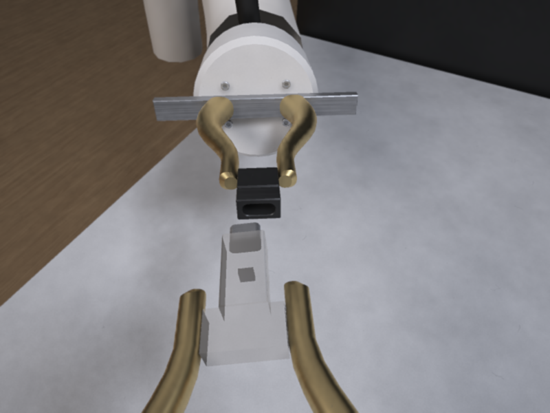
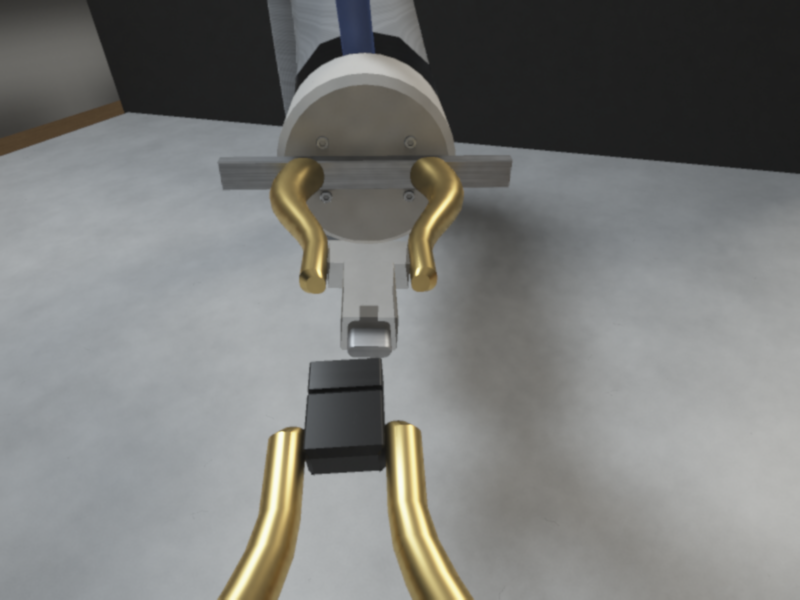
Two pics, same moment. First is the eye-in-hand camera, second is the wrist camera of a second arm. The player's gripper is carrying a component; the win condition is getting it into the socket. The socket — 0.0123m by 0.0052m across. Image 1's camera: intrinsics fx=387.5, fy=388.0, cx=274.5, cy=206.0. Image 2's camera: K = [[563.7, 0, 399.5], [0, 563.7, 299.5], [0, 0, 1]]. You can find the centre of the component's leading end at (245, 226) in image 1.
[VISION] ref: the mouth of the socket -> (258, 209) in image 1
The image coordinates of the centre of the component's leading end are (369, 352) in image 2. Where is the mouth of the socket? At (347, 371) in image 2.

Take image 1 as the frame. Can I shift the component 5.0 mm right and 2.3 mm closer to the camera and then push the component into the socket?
Not yet. Tilt the component's back end 9° closer to the camera, pivoting on its tip. Turn it 5° clockwise, as seen from its back end. Then make that move, and guide it straight in.

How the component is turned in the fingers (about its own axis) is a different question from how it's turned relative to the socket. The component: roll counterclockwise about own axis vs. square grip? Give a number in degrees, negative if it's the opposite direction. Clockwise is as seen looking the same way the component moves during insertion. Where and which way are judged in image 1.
2

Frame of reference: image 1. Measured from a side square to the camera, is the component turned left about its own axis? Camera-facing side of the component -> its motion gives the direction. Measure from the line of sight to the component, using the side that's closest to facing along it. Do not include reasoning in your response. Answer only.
Yes

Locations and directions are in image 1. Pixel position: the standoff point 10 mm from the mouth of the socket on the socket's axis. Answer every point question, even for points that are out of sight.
(259, 227)

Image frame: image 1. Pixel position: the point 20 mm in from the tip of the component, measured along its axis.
(245, 273)

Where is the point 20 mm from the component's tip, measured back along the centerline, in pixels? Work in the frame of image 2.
(368, 303)

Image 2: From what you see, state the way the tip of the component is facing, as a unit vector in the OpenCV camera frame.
[0.05, 0.58, -0.81]

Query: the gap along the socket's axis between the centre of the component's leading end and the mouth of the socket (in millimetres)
7.1

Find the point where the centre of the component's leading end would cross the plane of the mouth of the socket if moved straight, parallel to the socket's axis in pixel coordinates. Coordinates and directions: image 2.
(369, 375)

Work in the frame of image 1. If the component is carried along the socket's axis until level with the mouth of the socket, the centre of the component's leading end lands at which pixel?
(245, 214)

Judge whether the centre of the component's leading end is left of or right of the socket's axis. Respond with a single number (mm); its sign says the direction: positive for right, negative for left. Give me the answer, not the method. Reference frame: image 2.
5.2

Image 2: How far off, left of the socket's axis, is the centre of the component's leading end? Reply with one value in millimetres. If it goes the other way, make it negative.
-5.2
